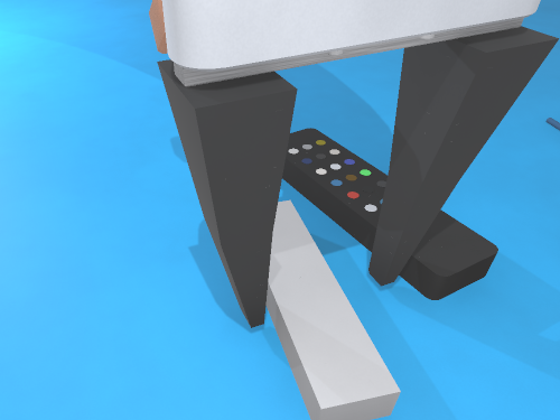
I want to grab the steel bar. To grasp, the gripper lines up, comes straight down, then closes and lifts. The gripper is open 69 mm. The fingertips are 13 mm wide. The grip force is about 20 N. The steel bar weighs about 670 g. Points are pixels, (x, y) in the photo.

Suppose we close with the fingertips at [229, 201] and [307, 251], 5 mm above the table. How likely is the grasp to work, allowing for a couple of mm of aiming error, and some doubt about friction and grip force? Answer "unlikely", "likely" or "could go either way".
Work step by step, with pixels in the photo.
Way in: a finger hits the steel bar at [309, 233].
Answer: unlikely
